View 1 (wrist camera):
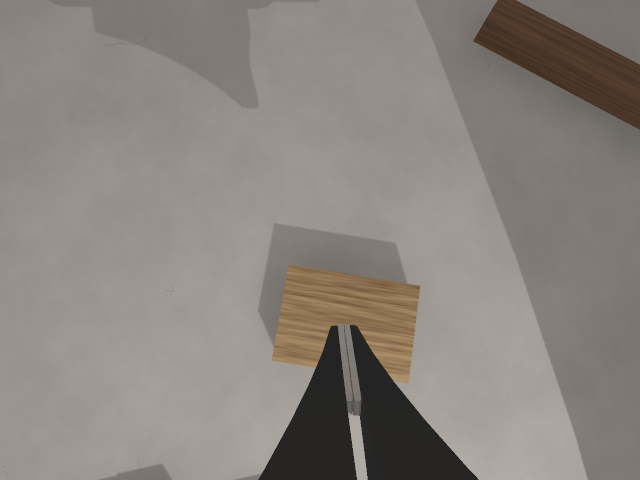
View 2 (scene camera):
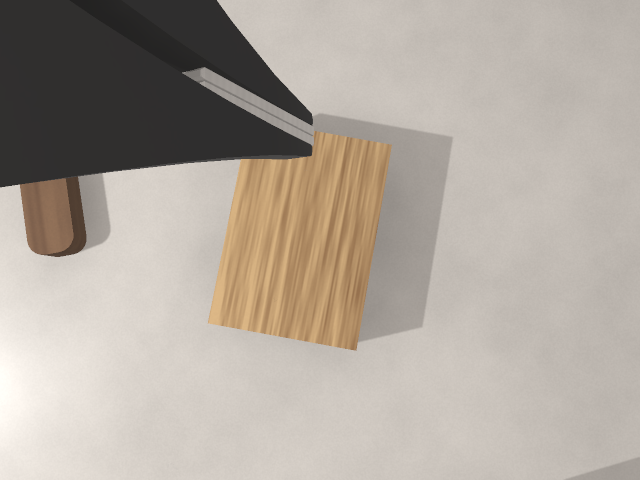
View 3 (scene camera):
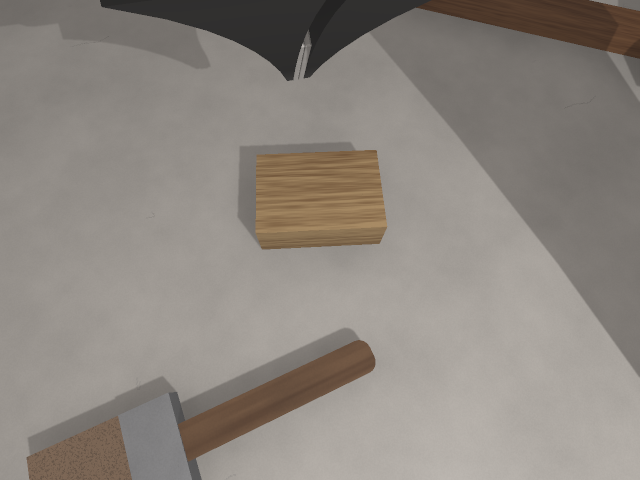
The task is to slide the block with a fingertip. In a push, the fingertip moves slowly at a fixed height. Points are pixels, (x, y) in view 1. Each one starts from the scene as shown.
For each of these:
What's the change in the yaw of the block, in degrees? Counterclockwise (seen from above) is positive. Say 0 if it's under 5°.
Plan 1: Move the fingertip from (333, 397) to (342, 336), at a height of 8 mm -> 0
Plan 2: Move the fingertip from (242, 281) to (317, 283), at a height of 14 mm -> -12
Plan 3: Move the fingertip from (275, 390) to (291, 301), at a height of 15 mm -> -33
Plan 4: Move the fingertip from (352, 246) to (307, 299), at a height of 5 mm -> 29
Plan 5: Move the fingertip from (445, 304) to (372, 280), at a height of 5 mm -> 14
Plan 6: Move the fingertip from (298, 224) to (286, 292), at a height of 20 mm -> 21
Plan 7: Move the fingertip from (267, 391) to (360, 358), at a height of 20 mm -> 14
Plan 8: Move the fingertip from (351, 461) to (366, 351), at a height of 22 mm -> 12
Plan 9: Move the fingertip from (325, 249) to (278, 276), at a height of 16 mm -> 19
